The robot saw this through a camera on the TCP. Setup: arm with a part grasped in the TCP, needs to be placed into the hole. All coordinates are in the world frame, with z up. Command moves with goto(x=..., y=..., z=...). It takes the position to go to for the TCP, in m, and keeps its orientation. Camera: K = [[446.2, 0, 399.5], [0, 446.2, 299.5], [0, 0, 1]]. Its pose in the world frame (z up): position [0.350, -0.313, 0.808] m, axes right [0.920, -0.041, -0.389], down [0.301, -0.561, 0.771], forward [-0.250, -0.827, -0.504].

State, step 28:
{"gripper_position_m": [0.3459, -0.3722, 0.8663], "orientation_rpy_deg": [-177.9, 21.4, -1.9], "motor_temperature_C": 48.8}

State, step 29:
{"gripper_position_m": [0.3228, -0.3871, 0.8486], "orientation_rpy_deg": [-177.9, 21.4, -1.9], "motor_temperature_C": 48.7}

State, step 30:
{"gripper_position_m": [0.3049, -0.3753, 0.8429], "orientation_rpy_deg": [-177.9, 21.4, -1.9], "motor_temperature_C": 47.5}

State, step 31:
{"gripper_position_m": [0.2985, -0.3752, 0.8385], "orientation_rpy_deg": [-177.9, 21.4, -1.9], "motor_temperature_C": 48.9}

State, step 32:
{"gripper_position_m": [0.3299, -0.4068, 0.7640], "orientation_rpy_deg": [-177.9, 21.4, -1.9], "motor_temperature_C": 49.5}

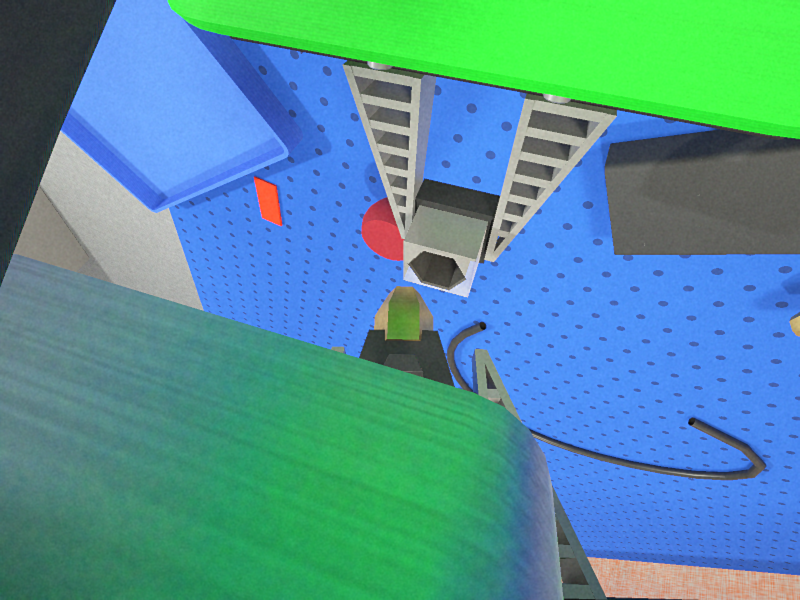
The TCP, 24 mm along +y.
goto(x=0.3299, y=-0.3828, z=0.7640)
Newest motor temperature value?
49.5 C
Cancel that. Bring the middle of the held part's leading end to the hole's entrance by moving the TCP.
goto(x=0.3344, y=-0.4096, z=0.7523)
